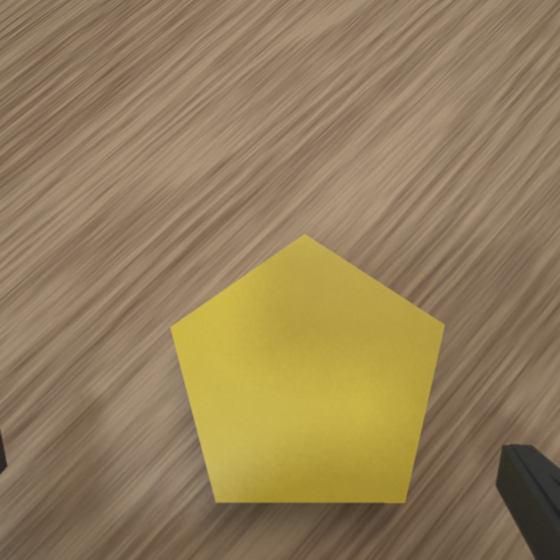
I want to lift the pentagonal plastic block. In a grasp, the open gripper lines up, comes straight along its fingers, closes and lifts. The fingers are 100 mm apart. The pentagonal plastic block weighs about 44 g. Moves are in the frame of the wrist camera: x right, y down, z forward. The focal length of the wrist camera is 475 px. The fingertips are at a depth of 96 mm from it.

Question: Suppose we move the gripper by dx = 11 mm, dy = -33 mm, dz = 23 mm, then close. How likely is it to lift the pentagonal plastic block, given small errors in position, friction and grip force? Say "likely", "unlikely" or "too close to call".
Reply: unlikely

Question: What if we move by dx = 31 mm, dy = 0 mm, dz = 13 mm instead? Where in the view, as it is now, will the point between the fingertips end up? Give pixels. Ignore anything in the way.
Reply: [387, 434]

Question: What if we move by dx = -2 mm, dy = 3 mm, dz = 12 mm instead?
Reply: [239, 447]
